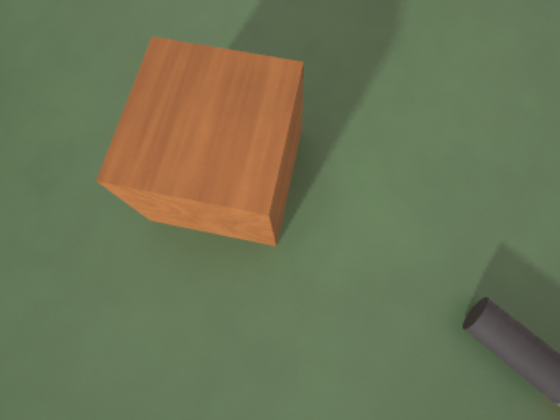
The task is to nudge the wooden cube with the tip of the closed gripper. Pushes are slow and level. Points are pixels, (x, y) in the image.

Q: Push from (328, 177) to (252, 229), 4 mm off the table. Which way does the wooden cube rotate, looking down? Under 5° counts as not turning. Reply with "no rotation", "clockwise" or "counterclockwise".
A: clockwise

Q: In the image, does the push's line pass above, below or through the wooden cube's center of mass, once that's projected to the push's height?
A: Below it

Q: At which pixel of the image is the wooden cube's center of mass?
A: (219, 149)

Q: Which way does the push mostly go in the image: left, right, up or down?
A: left
